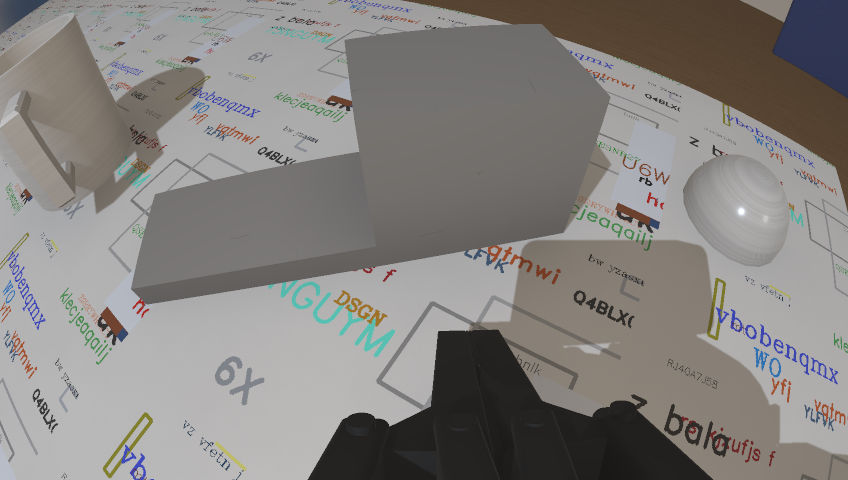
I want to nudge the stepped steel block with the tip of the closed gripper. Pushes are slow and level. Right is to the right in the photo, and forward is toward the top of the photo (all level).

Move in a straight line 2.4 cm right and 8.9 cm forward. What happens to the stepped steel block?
It slides, and turns counterclockwise by about 30° (seen from above).

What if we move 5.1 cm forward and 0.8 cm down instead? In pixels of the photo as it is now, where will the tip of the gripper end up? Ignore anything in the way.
[458, 237]
